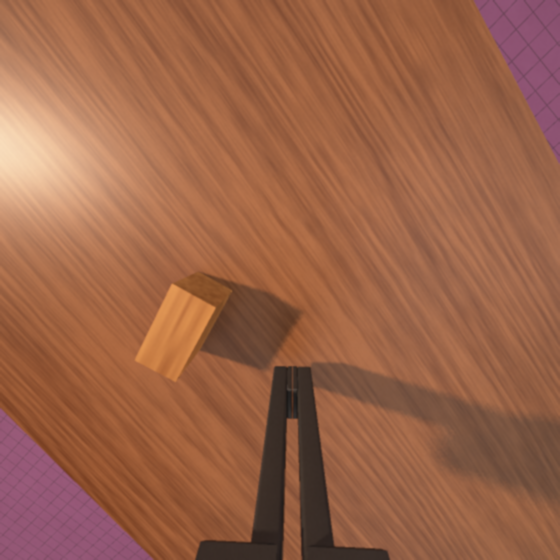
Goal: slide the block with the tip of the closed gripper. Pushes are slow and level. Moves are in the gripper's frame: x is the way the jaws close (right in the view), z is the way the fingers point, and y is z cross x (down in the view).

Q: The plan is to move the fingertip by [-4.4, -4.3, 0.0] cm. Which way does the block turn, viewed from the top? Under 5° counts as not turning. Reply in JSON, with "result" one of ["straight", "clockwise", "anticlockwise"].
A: {"result": "anticlockwise"}

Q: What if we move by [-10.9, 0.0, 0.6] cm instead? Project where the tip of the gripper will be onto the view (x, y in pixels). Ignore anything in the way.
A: [101, 368]

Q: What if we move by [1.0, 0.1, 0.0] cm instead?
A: [312, 381]

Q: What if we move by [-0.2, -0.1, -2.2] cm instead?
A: [287, 405]

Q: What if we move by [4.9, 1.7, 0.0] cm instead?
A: [385, 409]
